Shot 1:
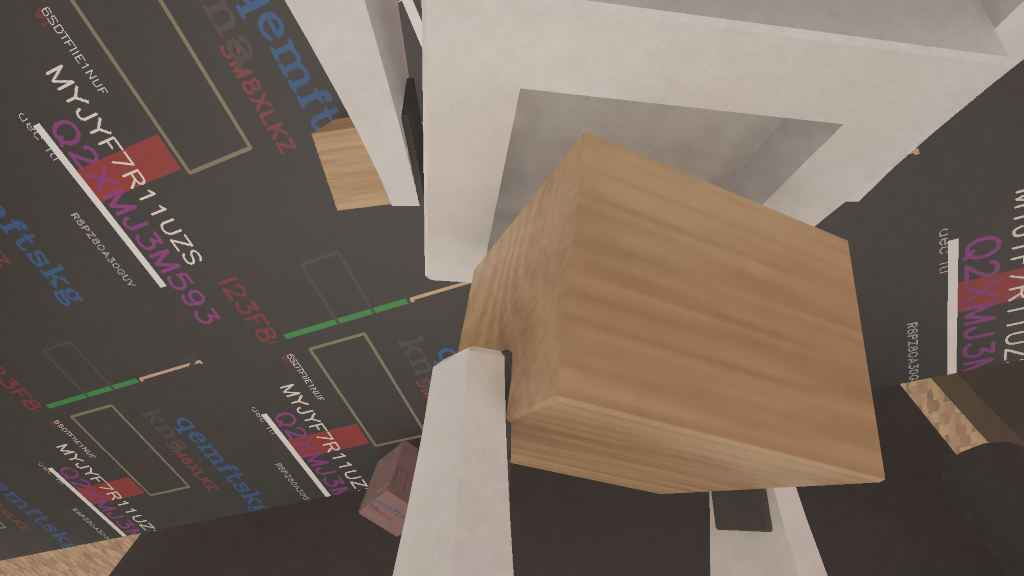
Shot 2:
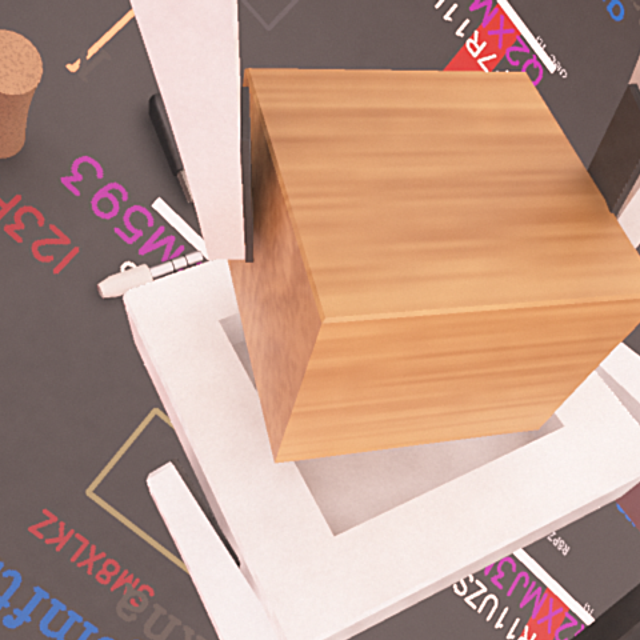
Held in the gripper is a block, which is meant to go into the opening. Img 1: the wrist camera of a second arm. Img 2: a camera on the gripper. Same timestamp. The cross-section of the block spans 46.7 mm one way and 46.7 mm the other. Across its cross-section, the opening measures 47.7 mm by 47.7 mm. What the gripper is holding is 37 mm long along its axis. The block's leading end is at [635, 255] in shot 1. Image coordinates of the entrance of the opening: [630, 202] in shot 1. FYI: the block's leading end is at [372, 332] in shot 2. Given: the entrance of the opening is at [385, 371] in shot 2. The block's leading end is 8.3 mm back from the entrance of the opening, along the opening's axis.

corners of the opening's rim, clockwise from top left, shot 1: [520, 88], [843, 124], [696, 270], [485, 255]
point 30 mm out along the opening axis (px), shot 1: [647, 363]
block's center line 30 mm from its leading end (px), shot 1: [627, 419]
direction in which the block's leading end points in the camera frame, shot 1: [0.14, -0.89, 0.44]
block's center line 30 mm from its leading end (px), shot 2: [427, 209]
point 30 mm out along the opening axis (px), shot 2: [417, 271]
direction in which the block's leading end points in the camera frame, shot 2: [-0.16, 0.54, 0.83]
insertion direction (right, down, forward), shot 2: [-0.03, 0.49, 0.87]
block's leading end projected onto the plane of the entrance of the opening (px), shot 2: [366, 356]
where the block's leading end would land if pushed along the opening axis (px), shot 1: [631, 216]
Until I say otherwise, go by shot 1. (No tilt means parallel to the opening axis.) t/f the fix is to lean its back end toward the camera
false
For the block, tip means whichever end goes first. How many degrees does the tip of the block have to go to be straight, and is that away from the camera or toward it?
3°, toward the camera
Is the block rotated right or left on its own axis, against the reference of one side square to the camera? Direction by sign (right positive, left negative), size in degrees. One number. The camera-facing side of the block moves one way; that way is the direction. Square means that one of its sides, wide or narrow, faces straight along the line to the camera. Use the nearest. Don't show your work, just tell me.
32
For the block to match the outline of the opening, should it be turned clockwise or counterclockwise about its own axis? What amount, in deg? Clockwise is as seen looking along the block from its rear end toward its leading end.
counterclockwise, 14 deg
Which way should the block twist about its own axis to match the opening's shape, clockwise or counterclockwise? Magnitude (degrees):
counterclockwise, 14 deg
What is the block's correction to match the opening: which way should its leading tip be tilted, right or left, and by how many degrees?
Left, 7 degrees
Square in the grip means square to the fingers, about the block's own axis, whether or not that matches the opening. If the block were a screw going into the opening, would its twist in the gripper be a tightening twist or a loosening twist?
It would be a loosening twist of 11 degrees.
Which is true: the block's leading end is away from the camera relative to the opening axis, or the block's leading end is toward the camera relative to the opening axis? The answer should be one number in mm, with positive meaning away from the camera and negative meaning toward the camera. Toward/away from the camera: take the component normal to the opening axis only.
4.8
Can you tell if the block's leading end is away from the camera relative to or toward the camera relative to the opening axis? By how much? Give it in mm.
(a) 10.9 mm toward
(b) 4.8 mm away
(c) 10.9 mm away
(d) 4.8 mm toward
b
